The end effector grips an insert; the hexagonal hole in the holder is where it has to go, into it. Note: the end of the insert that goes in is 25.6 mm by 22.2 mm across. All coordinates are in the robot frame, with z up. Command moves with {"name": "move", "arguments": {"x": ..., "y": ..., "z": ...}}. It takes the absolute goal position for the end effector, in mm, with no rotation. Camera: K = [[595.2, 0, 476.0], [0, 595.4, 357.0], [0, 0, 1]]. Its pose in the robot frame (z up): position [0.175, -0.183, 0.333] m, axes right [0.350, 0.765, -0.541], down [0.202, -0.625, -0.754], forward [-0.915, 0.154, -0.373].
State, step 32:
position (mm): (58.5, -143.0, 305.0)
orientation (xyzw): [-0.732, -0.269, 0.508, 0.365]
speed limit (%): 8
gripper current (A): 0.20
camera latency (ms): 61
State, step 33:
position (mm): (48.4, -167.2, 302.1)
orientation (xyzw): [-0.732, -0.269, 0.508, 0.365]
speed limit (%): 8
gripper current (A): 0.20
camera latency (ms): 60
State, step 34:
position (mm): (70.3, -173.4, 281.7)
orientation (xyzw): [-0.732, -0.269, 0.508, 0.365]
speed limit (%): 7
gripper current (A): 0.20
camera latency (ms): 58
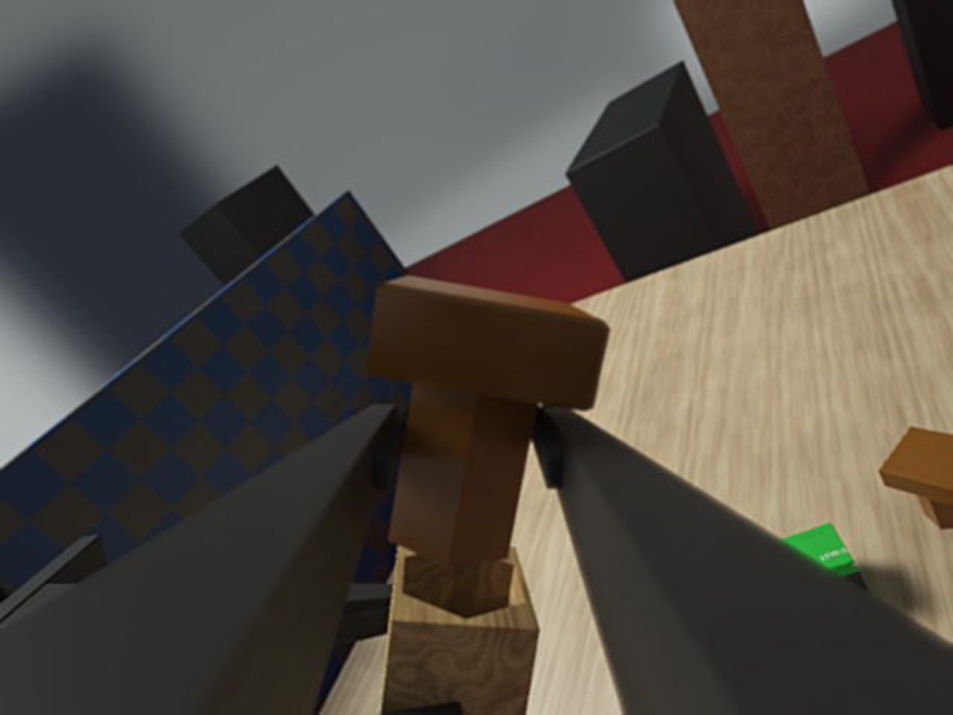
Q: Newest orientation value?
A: [-0.732, -0.269, 0.508, 0.365]

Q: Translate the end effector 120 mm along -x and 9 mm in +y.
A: {"name": "move", "arguments": {"x": -49.7, "y": -164.4, "z": 281.7}}

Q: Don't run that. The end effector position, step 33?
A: (48.4, -167.2, 302.1)
